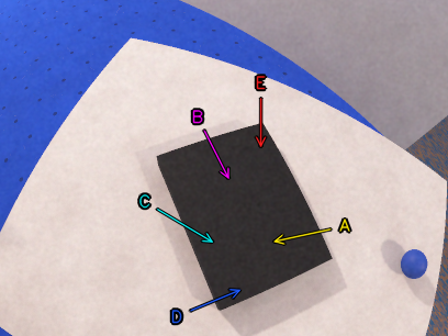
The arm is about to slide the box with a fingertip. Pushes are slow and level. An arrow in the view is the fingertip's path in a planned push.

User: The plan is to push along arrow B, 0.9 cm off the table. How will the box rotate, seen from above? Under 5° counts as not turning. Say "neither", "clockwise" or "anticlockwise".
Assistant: neither
